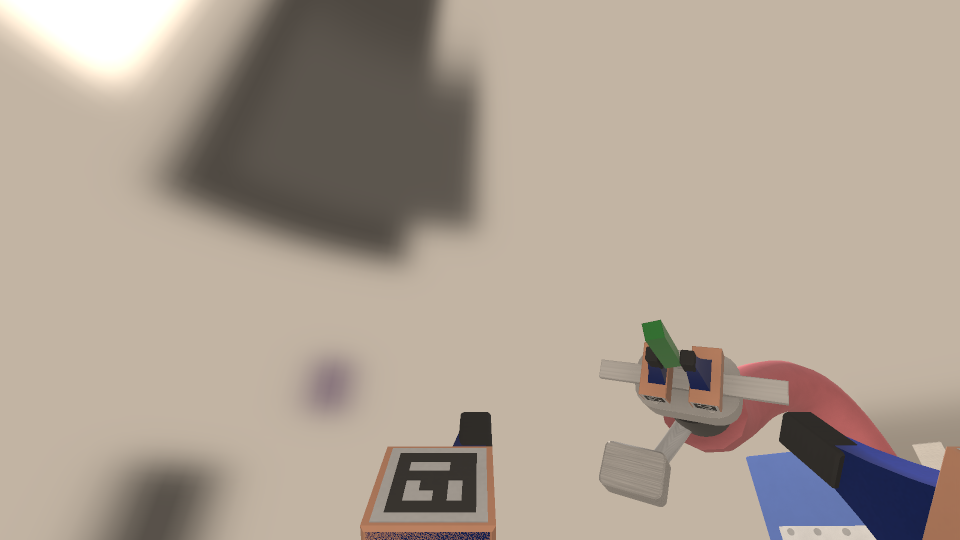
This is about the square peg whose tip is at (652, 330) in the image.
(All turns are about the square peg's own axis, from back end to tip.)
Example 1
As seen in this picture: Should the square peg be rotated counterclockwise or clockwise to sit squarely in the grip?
clockwise
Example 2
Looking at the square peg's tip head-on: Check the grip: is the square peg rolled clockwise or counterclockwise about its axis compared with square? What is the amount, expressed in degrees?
counterclockwise, 17 deg
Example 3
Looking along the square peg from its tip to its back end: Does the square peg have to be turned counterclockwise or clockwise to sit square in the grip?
clockwise
